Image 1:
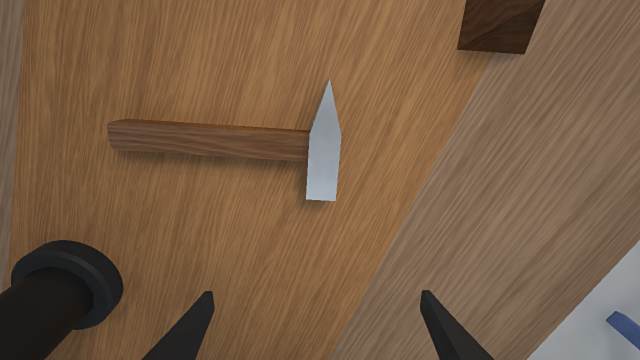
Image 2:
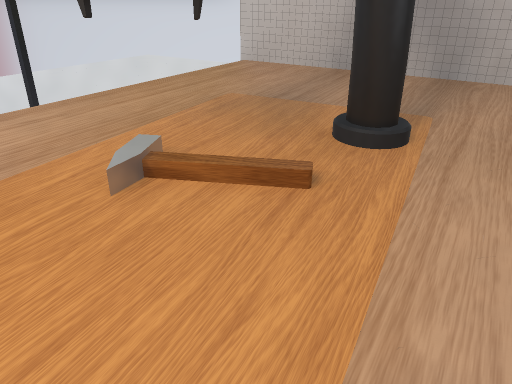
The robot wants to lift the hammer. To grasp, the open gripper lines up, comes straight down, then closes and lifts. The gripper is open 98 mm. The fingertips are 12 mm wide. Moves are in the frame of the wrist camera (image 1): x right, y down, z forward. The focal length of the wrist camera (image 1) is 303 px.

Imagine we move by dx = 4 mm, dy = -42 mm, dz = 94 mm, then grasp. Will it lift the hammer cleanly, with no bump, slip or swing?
No

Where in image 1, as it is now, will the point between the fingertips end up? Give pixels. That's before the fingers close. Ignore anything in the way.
(323, 198)

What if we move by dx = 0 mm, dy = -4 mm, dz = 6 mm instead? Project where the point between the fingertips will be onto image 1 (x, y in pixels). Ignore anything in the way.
(317, 285)

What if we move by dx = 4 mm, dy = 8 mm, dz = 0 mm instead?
(325, 315)
